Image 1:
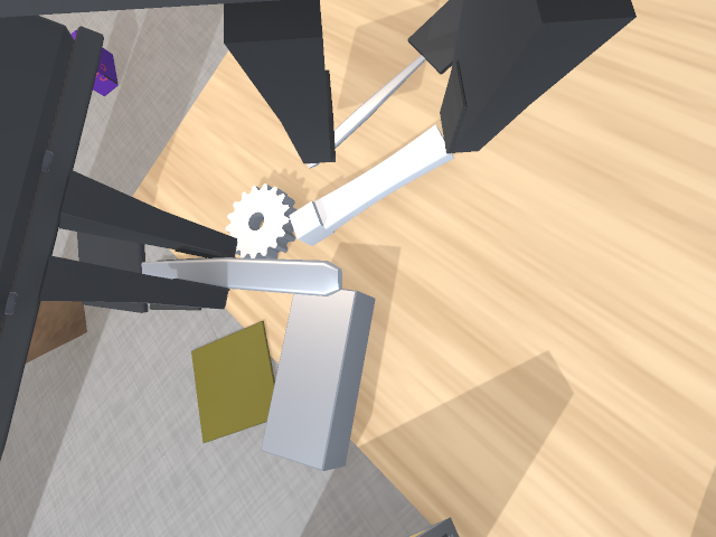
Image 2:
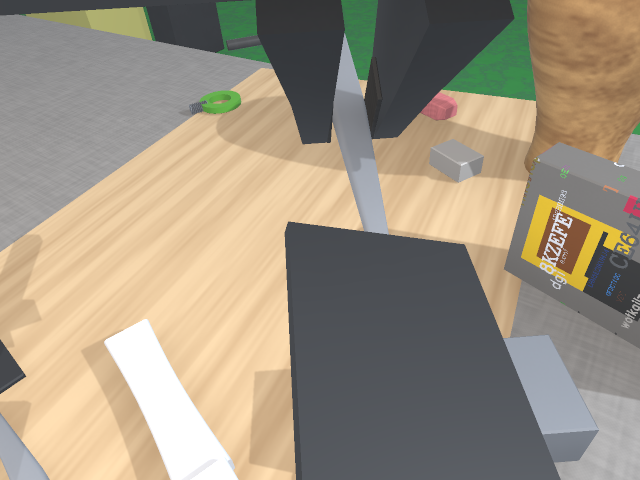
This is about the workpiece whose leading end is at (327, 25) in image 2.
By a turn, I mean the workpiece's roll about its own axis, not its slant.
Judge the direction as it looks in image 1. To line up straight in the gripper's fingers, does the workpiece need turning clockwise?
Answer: yes
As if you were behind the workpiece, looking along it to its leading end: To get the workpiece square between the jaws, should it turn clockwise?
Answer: no
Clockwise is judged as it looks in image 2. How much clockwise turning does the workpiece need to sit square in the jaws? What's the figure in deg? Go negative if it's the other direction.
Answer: -17
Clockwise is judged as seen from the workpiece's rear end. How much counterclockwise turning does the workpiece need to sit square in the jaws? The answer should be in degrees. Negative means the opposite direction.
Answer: +17
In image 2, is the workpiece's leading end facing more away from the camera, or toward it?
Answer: away
